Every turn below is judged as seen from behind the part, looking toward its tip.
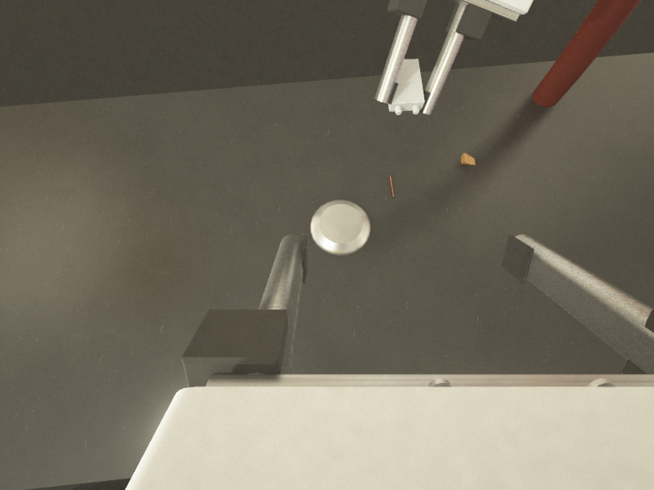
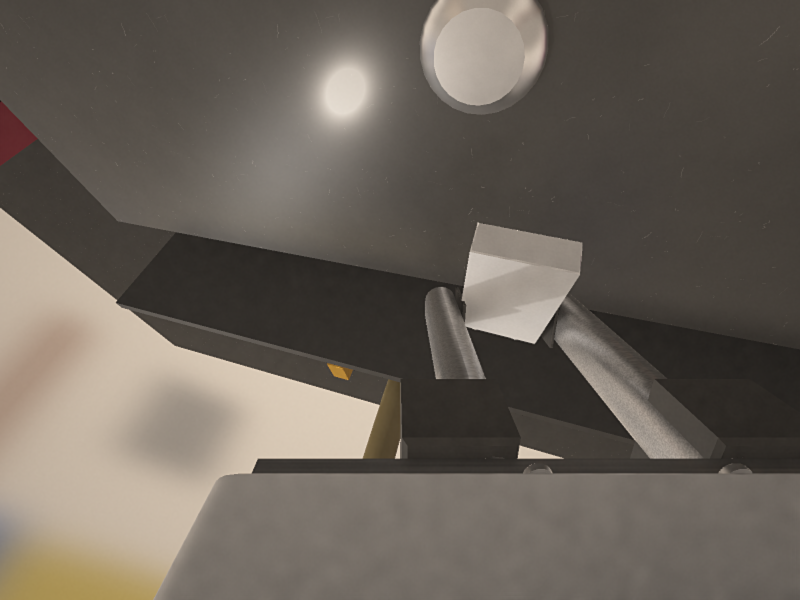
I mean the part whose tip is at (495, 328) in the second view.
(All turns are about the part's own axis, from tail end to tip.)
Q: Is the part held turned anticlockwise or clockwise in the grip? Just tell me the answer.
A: Clockwise
